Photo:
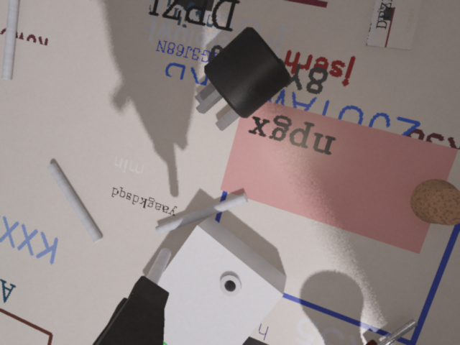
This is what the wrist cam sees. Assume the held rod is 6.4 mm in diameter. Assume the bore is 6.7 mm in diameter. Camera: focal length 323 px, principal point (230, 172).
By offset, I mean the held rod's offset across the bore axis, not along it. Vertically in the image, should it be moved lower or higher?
Lower

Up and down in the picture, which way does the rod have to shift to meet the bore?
Down

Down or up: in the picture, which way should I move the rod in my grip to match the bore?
down

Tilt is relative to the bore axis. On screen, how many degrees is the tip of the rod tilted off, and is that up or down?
6.0°, up

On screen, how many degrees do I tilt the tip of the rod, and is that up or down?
6.0°, down

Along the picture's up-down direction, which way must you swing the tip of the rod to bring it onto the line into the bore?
Downward

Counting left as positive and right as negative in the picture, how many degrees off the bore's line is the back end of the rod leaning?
-13.3°

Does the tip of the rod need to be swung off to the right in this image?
Yes.

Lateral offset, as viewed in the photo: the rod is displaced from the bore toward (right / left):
Left

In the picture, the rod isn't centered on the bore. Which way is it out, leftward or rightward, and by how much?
Leftward, 35.5 mm

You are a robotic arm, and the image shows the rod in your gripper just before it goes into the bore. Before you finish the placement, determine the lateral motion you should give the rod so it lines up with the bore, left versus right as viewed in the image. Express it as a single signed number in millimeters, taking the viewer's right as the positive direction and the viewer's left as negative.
+35.5 mm
